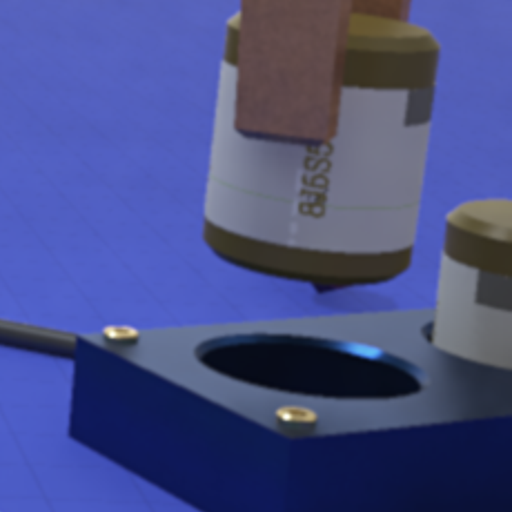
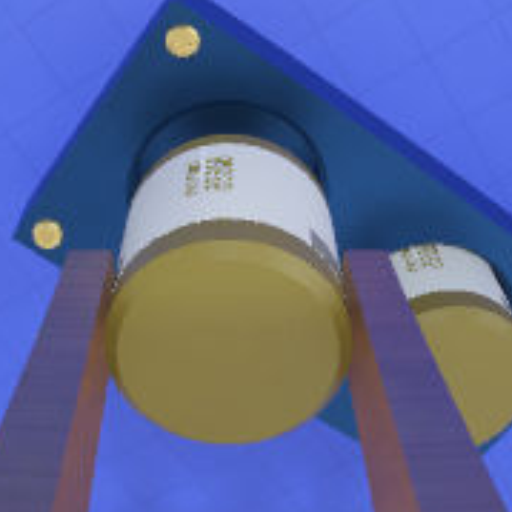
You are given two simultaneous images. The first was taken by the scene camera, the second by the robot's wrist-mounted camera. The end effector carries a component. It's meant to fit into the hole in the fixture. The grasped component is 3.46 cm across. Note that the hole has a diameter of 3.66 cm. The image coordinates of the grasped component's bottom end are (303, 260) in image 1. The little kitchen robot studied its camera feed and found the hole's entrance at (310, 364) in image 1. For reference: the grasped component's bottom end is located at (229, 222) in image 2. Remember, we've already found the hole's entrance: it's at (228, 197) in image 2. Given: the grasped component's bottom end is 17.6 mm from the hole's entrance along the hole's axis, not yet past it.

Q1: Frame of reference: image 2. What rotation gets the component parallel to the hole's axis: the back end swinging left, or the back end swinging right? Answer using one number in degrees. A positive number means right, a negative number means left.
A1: 1
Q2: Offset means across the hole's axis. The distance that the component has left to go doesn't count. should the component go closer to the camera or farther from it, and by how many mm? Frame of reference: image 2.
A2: farther from the camera, 3 mm
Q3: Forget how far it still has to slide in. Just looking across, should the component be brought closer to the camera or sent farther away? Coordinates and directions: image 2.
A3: farther away
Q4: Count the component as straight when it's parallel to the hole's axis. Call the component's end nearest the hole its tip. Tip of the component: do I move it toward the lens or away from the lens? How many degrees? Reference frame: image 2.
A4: Away from the lens, 2°
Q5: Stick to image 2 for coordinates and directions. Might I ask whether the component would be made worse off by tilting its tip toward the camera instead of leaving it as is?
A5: Yes
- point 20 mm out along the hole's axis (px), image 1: (322, 249)
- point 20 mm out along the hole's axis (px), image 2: (228, 244)
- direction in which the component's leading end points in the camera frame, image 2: [0.02, -0.45, 0.89]
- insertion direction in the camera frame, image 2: [0.01, -0.43, 0.90]
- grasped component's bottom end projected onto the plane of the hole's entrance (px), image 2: (228, 183)
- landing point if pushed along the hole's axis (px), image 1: (293, 361)
